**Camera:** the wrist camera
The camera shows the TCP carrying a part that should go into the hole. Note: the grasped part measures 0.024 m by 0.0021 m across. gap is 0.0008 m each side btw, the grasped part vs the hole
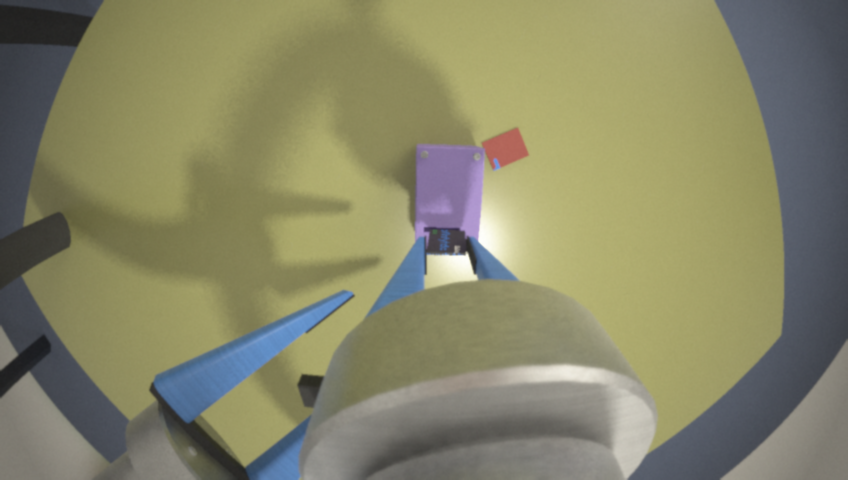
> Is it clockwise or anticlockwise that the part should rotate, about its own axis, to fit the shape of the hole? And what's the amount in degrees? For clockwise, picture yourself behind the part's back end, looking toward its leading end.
Clockwise, 1°
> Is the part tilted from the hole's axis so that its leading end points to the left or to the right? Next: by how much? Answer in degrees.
Right, 6°
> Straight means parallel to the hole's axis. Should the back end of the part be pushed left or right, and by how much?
Right, 6°
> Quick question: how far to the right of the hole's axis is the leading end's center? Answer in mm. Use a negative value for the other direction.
3.6
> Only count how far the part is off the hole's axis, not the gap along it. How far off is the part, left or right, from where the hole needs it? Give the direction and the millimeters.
3.6 mm right
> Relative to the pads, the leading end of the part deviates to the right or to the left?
Right
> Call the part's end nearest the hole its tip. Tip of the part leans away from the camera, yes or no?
No
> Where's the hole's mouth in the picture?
(441, 230)
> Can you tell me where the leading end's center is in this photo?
(447, 231)
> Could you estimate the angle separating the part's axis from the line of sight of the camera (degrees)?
25°
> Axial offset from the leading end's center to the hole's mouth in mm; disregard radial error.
5.9 mm
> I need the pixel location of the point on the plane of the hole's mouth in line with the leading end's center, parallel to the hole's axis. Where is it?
(446, 228)
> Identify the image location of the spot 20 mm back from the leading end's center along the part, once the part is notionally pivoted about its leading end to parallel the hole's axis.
(449, 241)
